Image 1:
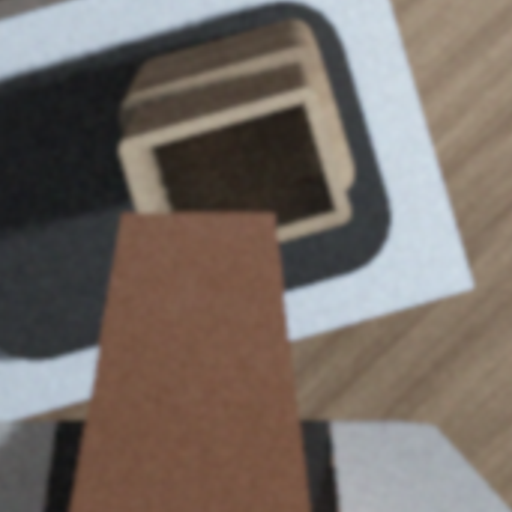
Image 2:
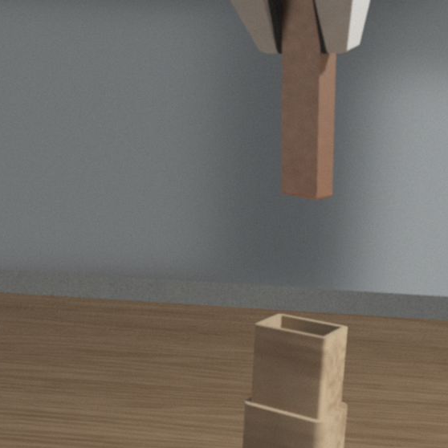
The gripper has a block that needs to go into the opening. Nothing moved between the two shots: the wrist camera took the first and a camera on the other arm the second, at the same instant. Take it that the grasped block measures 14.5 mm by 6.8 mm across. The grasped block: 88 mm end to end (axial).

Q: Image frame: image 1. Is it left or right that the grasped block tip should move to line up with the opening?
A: Right
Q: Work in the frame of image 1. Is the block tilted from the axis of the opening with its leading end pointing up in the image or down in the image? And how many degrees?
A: Up, 6 degrees
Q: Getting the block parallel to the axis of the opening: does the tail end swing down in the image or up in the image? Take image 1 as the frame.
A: Up
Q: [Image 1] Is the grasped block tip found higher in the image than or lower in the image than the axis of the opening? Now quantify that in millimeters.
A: Higher, 1.7 mm
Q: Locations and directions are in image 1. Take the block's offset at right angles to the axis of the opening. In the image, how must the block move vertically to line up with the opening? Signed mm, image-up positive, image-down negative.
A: -1.7 mm
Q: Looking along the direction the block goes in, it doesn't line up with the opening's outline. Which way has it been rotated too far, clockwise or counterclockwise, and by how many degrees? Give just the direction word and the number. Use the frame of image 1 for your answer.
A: clockwise 16
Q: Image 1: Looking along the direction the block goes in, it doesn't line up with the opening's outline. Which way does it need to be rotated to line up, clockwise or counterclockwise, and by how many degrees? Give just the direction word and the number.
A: counterclockwise 16
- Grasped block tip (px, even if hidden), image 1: (198, 244)
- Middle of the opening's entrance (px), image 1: (235, 181)
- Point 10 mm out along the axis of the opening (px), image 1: (234, 198)
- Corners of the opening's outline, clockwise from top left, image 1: (133, 151), (304, 101), (337, 211), (165, 260)
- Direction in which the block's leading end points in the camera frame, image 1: [0.00, -0.08, 1.00]
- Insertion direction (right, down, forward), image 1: [0.02, 0.02, 1.00]
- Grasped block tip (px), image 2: (306, 195)
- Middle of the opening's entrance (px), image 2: (301, 325)
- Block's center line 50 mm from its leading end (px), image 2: (309, 19)
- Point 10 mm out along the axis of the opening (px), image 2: (303, 294)
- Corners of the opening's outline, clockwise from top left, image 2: (260, 323), (281, 315), (342, 326), (323, 336)
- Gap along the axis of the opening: 39.7 mm
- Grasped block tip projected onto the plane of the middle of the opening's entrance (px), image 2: (297, 322)
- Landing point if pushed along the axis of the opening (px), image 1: (208, 167)
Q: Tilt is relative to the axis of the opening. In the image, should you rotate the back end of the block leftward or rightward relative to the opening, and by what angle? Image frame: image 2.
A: Rightward, 3°
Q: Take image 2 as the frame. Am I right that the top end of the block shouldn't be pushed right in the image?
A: No
